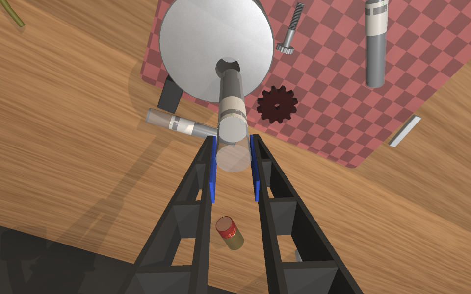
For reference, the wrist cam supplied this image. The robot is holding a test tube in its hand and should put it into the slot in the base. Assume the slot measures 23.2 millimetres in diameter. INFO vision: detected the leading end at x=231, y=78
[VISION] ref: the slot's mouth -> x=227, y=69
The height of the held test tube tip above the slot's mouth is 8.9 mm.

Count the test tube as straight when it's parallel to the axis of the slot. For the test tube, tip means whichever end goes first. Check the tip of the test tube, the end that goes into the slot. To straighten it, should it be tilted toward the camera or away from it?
Toward the camera
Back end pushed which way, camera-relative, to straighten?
Away from the camera.
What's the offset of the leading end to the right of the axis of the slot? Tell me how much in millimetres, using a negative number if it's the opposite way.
+4.1
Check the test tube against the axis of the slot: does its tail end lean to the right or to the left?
right
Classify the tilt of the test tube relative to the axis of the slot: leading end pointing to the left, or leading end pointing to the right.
left
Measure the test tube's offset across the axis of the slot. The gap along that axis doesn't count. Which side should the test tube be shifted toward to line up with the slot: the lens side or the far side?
the lens side
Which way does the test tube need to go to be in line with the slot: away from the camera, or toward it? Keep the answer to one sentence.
It needs to go toward the camera.
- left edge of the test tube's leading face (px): x=221, y=77
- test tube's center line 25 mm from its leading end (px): x=231, y=89
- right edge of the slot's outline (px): x=239, y=70
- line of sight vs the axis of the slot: 20.2 degrees
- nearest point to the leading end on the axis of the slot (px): x=227, y=72
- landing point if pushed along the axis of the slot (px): x=231, y=75
